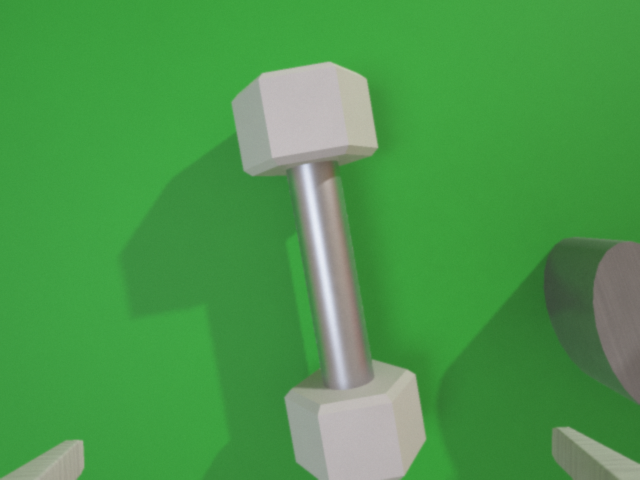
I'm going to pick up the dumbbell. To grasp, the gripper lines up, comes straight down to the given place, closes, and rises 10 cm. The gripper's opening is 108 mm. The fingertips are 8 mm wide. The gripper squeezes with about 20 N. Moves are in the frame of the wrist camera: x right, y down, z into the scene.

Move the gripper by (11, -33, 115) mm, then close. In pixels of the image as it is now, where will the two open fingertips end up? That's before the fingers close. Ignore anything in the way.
(227, 273) and (457, 268)

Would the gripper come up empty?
No.
